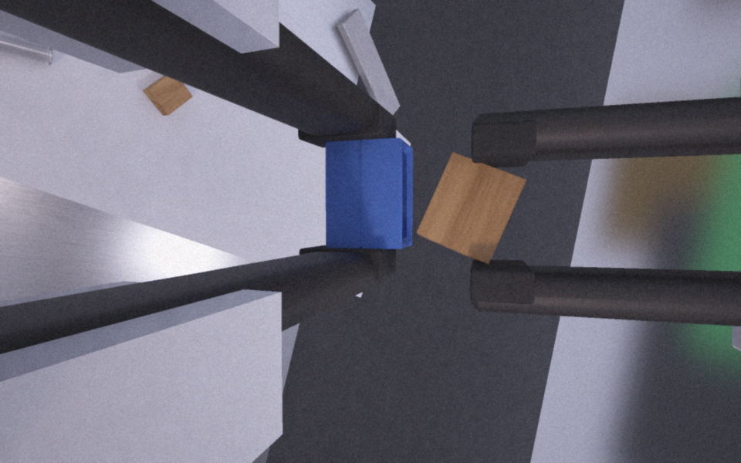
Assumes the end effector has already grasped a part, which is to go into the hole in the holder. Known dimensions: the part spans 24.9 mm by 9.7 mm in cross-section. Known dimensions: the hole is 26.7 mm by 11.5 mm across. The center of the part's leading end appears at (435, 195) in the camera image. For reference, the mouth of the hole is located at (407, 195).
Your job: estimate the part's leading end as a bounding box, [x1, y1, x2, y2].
[416, 152, 453, 235]

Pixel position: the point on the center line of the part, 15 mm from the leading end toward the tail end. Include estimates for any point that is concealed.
(484, 215)

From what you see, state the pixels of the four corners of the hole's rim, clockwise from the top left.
(403, 148), (411, 154), (410, 237), (403, 239)

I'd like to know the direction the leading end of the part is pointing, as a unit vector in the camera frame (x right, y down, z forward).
[-0.89, -0.40, 0.24]

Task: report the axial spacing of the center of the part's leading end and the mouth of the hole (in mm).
9.1

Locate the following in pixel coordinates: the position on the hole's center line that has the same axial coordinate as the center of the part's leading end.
(437, 194)

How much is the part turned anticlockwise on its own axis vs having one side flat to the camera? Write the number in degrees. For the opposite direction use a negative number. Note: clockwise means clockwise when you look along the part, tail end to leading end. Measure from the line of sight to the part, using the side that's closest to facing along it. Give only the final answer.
-8

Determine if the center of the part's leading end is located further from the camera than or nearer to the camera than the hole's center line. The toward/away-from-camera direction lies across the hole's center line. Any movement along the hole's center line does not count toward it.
nearer

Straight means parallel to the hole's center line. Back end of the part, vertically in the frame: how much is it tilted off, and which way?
23°, down

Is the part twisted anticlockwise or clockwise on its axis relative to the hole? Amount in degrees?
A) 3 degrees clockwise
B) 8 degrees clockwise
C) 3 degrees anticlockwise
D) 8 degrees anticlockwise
B

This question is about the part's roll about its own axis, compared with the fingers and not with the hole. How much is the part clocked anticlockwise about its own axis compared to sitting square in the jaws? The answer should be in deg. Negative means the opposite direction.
-8

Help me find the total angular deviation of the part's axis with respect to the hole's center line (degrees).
23
